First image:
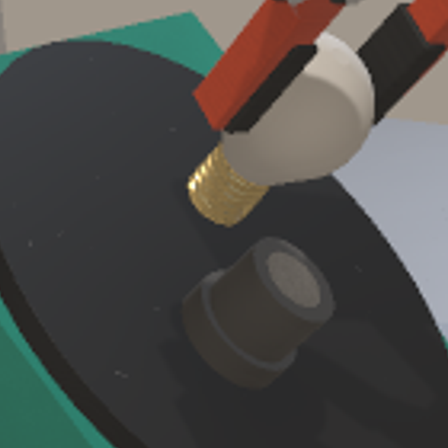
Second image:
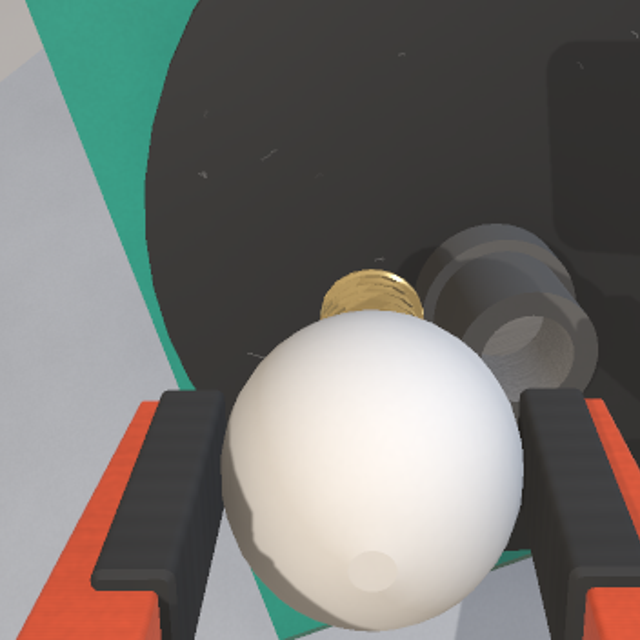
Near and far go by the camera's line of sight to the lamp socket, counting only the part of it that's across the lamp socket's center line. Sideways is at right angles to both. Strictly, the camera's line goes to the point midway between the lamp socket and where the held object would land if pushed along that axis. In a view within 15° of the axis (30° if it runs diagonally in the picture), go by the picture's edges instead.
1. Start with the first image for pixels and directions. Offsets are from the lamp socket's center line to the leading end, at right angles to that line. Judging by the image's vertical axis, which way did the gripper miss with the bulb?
Up
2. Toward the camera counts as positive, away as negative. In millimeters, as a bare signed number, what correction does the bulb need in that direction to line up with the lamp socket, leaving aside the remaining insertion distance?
-16.1
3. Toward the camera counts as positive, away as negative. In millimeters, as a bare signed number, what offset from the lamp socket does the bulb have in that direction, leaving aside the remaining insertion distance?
16.1
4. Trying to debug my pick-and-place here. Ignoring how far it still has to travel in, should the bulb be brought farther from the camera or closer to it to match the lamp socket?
Farther
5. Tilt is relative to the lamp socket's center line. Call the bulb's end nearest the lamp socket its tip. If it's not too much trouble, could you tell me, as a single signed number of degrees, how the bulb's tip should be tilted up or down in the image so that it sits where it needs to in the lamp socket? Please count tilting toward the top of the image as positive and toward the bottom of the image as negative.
+4°
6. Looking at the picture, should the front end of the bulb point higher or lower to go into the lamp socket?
higher
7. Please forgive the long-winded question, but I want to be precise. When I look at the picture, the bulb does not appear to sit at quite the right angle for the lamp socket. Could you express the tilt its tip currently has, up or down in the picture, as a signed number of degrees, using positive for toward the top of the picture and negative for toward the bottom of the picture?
-4°
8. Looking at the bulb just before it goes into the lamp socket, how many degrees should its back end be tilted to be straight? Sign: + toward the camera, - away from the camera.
-8°
